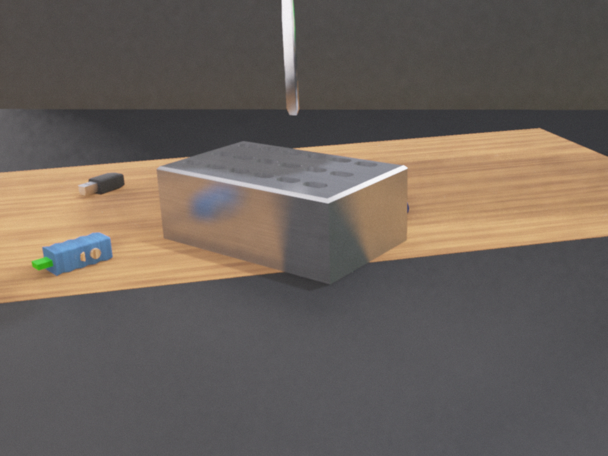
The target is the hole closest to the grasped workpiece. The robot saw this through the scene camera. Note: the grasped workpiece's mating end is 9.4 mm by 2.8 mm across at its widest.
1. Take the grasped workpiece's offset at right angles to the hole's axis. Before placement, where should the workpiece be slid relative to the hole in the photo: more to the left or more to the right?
It should be slid more to the left.
